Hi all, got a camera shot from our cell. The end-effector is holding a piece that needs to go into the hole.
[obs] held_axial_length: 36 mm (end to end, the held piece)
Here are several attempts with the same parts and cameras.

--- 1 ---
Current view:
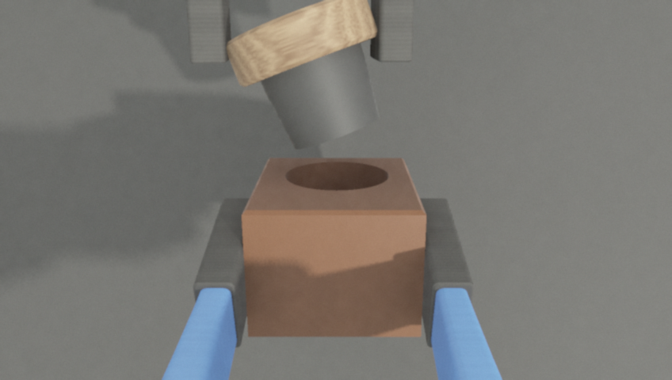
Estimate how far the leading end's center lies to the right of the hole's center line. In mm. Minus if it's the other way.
0
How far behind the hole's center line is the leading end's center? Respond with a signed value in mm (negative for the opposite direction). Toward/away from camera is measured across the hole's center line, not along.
3
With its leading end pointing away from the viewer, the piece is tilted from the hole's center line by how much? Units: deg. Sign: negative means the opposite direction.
-5
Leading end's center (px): [336, 132]

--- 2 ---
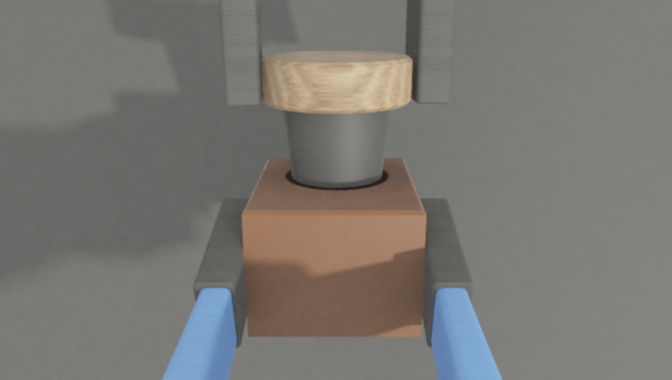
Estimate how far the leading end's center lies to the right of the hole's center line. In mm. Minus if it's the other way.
0
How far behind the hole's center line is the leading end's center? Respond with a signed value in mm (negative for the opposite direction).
0
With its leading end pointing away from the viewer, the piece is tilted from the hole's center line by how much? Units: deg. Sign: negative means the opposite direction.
0
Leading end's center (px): [337, 174]

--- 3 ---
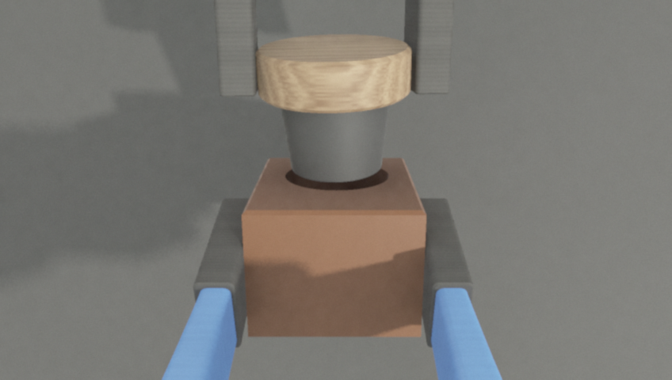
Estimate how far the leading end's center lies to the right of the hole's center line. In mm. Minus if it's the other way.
0
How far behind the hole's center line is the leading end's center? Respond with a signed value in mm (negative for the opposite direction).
0
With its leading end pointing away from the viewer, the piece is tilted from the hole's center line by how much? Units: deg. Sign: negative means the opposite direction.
7
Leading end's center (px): [336, 164]

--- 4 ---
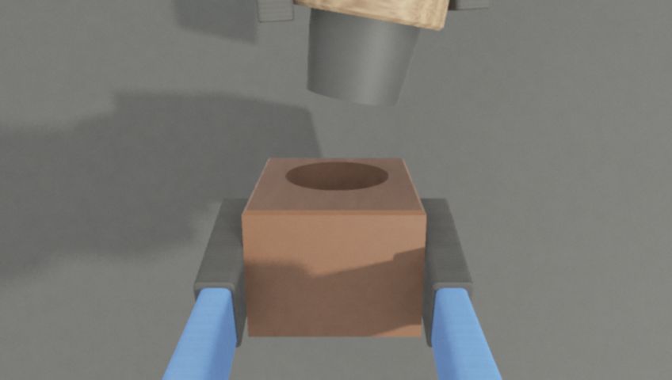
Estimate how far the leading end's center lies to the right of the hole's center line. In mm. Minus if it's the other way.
5
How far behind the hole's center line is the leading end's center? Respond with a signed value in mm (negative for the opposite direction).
0
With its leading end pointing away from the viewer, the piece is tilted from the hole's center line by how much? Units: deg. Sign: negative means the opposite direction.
-1
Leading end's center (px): [352, 95]

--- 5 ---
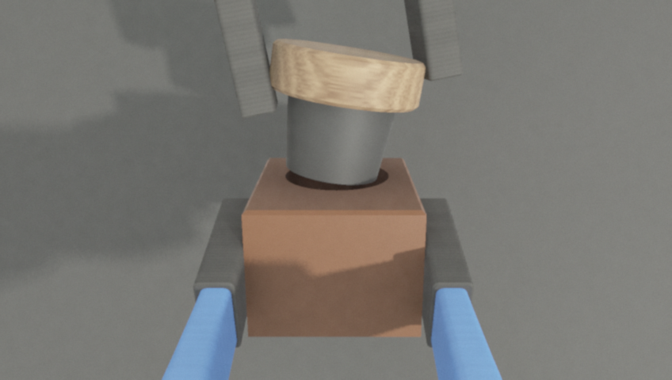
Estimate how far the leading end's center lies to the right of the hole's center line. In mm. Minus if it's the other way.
-2
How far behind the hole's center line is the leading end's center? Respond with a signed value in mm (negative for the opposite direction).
-3
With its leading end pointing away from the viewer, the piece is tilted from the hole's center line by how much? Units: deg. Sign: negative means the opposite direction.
-1
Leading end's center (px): [331, 170]

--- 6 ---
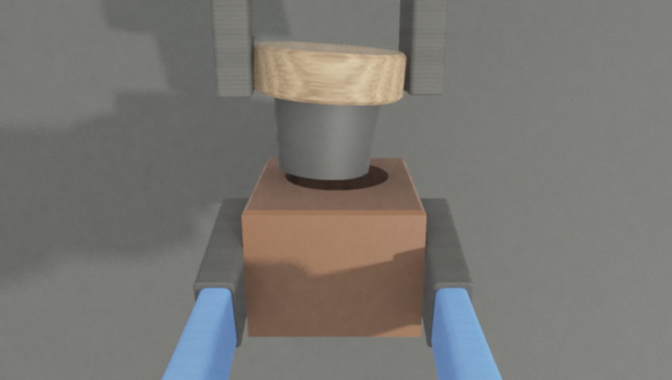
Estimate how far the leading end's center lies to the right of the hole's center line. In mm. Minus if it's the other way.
-4
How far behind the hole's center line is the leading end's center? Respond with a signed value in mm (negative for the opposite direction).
0
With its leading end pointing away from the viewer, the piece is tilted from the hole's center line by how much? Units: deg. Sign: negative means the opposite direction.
0
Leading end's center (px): [323, 167]

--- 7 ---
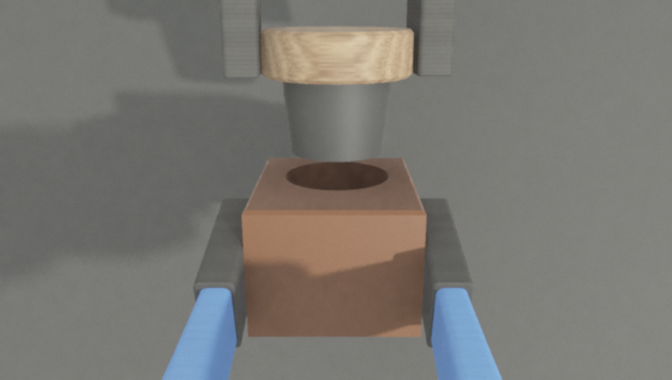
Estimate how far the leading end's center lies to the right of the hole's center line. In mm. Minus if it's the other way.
0
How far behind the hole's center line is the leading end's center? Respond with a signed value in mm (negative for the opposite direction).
0
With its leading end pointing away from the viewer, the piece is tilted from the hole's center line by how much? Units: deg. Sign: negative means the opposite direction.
0
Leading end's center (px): [337, 150]

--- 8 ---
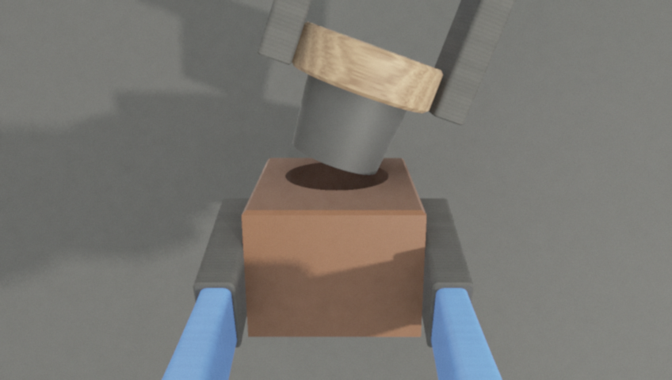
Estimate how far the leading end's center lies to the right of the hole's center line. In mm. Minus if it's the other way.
-1
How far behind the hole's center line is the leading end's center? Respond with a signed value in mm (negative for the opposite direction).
4
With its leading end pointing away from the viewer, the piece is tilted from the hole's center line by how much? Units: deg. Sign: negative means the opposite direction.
-2
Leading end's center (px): [334, 156]
